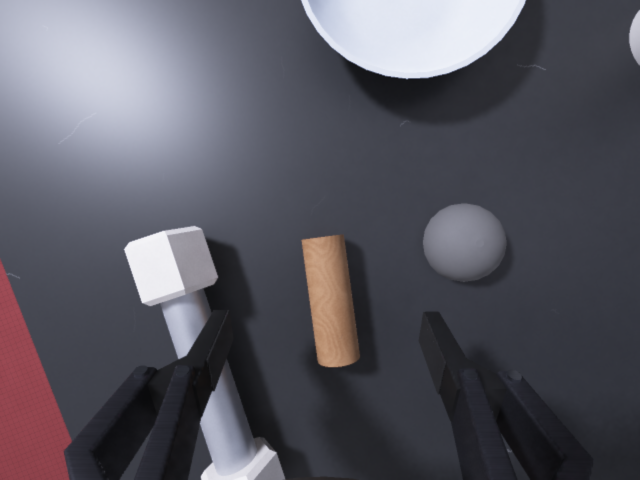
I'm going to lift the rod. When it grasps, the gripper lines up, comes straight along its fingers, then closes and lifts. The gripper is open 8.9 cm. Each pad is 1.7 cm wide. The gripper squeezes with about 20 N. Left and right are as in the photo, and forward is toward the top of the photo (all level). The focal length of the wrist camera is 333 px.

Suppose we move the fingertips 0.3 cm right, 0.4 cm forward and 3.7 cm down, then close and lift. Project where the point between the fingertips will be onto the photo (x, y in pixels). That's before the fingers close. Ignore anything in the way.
[331, 302]

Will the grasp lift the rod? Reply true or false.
true

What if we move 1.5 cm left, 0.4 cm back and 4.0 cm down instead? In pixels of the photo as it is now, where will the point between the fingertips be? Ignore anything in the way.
[300, 313]

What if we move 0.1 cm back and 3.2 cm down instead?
[325, 312]

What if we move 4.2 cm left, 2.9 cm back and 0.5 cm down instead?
[239, 382]

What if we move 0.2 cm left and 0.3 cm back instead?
[322, 331]

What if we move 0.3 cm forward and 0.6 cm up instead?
[325, 322]

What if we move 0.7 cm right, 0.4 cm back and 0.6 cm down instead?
[339, 330]

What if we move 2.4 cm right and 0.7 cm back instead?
[375, 340]
